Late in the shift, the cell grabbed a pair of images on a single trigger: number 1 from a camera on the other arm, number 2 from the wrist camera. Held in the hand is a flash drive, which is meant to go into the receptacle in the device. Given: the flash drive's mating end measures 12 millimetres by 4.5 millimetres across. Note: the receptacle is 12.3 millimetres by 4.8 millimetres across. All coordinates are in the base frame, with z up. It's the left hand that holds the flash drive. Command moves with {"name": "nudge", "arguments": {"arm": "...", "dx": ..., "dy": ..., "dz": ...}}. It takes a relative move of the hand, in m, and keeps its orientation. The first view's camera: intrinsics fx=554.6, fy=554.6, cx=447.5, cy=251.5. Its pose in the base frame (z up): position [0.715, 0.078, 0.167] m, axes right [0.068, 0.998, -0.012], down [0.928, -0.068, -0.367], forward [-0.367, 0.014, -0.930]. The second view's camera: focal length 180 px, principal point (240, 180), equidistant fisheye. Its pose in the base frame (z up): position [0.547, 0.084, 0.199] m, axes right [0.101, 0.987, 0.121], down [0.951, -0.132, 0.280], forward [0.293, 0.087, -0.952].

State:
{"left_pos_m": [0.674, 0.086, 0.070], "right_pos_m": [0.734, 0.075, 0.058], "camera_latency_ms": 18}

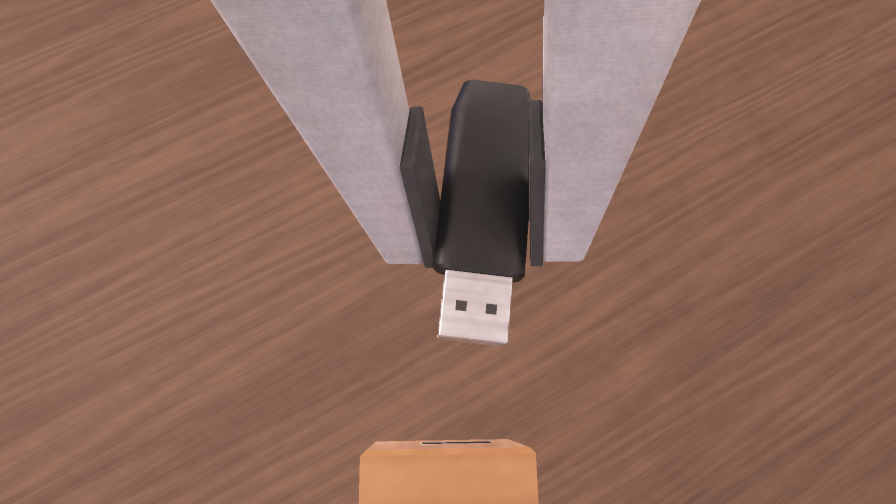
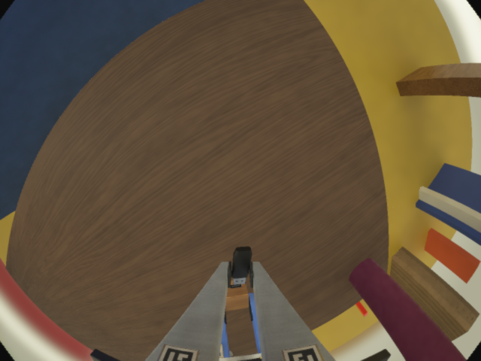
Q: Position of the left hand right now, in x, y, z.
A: [0.674, 0.086, 0.070]

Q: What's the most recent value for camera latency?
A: 18 ms

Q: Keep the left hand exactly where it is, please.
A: {"name": "nudge", "arguments": {"arm": "left", "dx": 0.000, "dy": 0.000, "dz": 0.000}}
